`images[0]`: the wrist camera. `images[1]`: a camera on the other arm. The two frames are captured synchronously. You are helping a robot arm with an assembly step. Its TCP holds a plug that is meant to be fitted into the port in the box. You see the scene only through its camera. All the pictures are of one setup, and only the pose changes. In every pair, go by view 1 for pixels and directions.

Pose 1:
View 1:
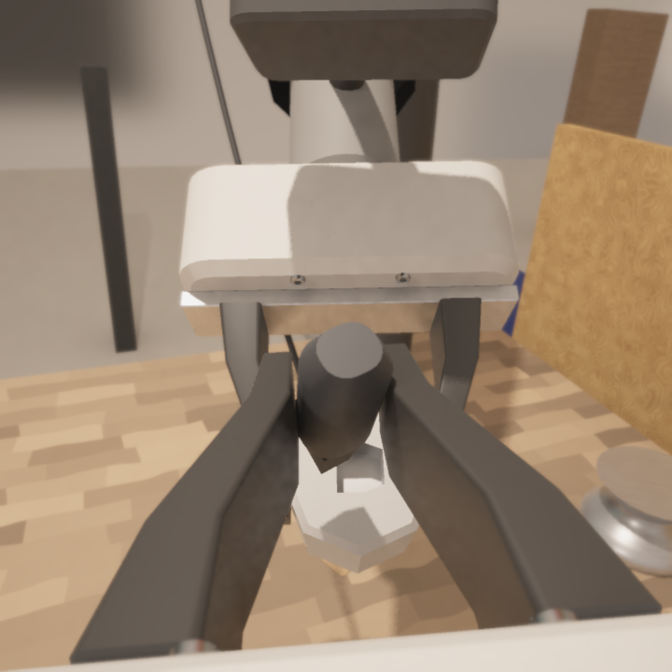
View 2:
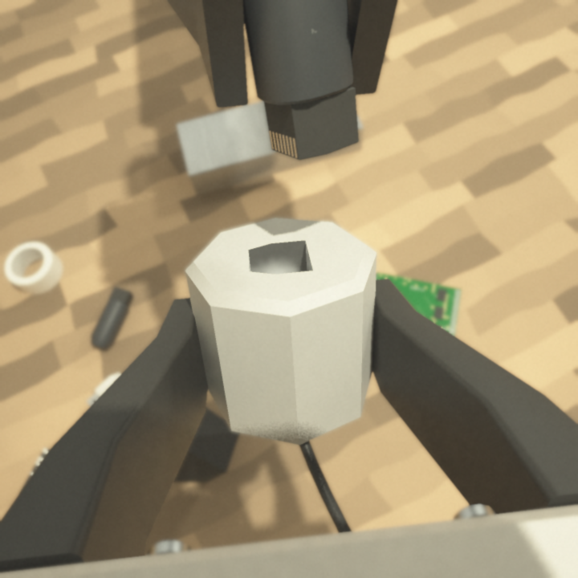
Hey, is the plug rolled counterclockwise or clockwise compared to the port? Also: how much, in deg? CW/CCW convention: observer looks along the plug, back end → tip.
Counterclockwise, 29°

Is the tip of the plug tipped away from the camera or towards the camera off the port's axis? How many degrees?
Towards, 1°

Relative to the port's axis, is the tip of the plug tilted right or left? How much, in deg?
Left, 5°

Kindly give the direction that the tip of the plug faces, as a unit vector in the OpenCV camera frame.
[-0.08, 0.50, 0.86]

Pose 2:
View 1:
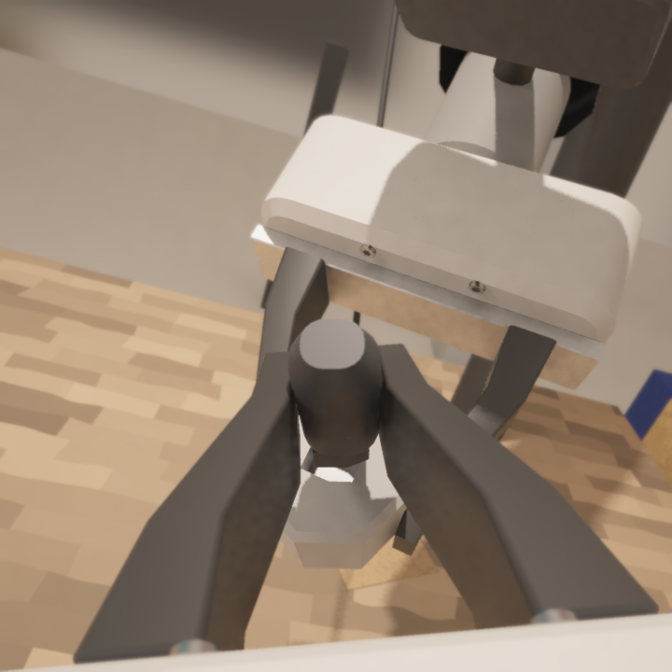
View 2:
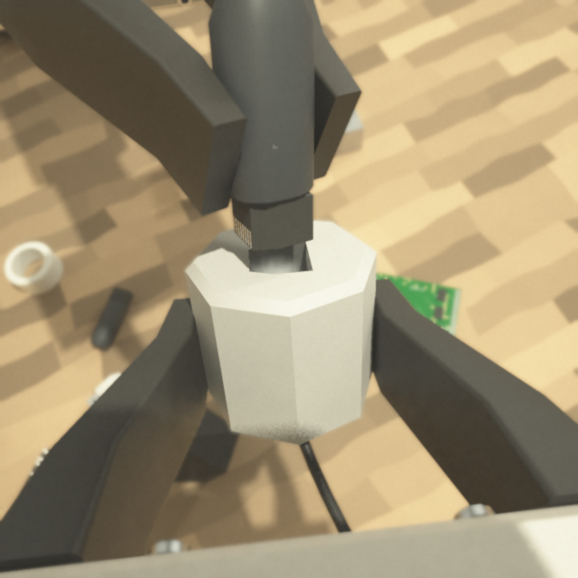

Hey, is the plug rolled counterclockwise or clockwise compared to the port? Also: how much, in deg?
Counterclockwise, 23°

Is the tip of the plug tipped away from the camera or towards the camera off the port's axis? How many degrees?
Towards, 2°

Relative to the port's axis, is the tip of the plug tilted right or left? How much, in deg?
Right, 2°

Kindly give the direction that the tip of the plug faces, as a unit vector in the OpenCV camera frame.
[0.05, 0.53, 0.84]
